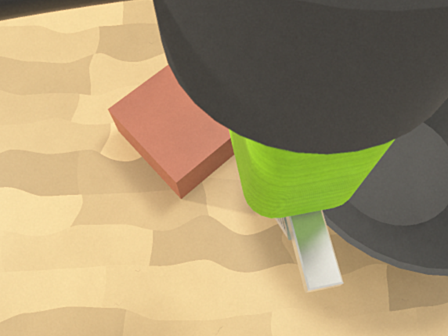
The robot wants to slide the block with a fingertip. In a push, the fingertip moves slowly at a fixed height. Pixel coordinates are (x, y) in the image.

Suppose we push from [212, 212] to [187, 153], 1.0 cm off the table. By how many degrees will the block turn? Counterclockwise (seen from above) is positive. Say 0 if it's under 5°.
0
